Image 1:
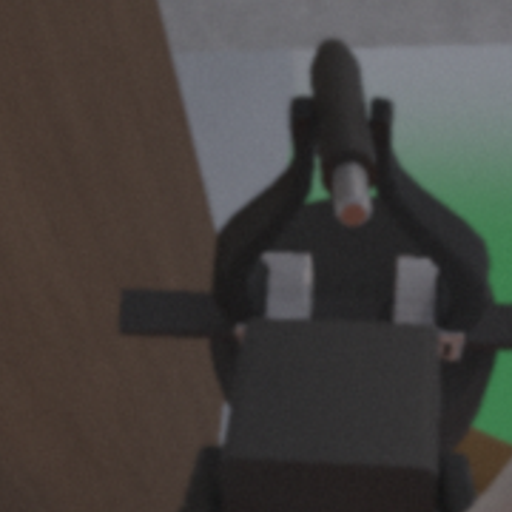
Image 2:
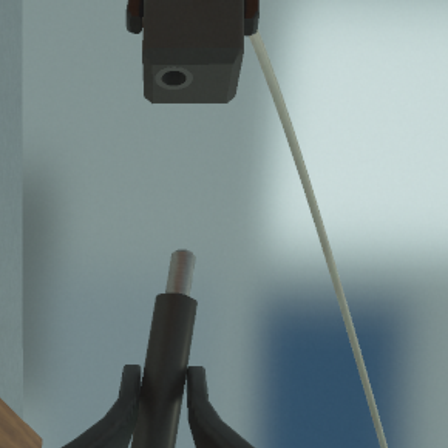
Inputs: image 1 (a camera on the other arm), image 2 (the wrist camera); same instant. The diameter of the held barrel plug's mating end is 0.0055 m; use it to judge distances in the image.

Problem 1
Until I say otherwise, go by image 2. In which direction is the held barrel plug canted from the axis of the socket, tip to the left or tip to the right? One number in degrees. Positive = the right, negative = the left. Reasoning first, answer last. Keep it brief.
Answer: Tip at (184, 252)
30 mm back along its center line: (163, 384)
If it were straight, that would be at (181, 386)
The difference has a component of 18.3 px to the left
At about 4.65 px/mm, that's 18.3 / 4.65 = 3.9 mm
Its back end leans asin(3.9 / 30) = 7° that way, so its tip points to the right
Final answer: +7

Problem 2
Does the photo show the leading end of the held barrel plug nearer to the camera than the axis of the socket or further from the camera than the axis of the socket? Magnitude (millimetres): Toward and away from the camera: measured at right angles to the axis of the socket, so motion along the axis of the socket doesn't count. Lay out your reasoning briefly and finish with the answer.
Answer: Tip at (184, 252), socket at (173, 78)
Gap along the axis ≈ 44.7 mm
Pushed straight in, it lands at (188, 67)
Its miss has a component of 10.2 px nearer to the camera
Scale that way ≈ 2.62 px/mm
Offset = 10.2 / 2.62 = 3.9 mm
Final answer: nearer, 3.9 mm
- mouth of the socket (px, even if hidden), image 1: (309, 387)
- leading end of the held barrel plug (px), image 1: (353, 214)
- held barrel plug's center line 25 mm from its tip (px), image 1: (342, 130)
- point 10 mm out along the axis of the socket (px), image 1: (315, 336)
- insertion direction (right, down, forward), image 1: [-0.10, 0.72, -0.69]
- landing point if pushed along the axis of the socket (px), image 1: (334, 411)

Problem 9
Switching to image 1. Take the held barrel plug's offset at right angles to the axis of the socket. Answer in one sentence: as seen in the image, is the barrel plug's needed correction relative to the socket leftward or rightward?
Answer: Its needed correction is leftward.

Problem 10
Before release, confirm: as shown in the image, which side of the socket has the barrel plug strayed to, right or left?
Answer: Right
